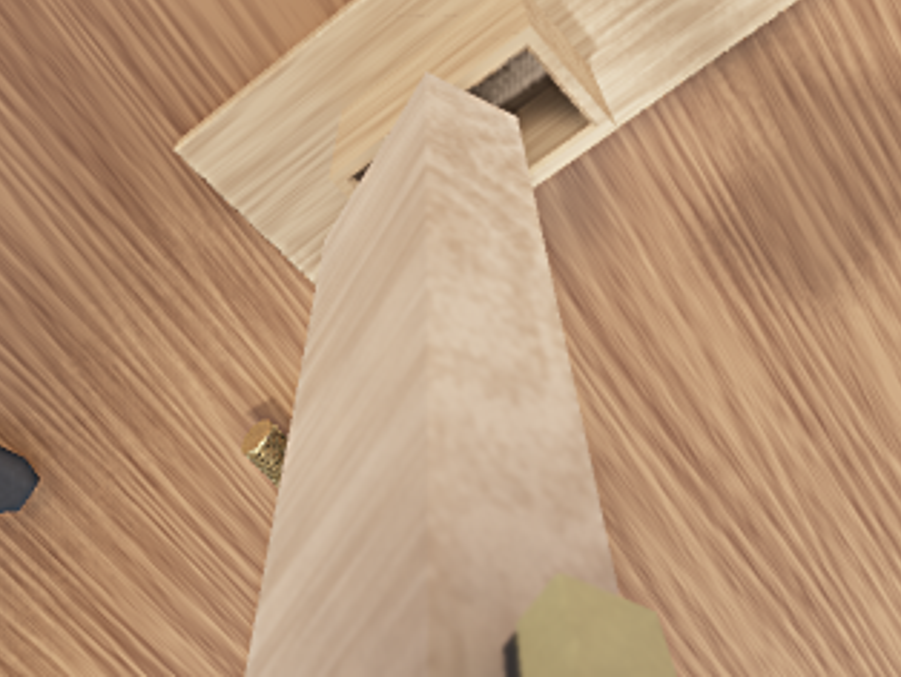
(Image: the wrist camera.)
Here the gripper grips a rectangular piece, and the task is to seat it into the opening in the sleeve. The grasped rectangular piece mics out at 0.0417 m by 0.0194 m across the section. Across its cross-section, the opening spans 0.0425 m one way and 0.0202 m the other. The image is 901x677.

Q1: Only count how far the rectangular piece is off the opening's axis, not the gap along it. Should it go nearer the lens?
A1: Yes
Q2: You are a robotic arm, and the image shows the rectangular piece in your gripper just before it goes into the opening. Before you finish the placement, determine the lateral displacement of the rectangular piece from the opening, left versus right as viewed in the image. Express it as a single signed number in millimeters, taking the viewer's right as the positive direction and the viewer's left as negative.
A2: -10 mm
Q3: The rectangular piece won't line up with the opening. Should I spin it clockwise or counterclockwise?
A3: Spin it 21° clockwise.
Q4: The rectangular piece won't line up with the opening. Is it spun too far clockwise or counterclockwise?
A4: It's spun 21° too far counterclockwise.
